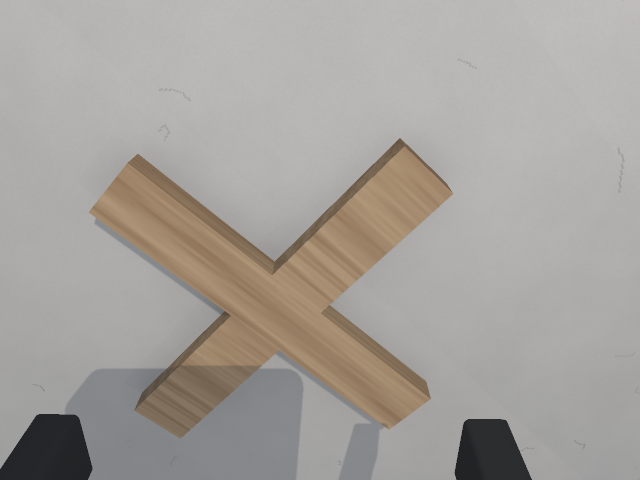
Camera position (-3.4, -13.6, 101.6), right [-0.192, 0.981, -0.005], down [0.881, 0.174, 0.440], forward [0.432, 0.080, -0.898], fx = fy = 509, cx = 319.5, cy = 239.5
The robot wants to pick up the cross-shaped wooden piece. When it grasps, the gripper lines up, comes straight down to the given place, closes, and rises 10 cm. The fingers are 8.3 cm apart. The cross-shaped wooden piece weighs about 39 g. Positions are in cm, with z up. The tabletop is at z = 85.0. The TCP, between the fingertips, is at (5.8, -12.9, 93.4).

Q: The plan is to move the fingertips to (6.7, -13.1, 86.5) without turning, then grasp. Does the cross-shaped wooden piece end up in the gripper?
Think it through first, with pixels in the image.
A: Open fingertips: (162, 304) and (398, 306)
Their height above the table: 1.5 cm
Way in: clear.
Between the pads: nothing. They close 0.5 cm short of it.
Answer: No

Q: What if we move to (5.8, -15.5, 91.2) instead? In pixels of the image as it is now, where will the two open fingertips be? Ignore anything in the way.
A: (18, 362) and (340, 365)
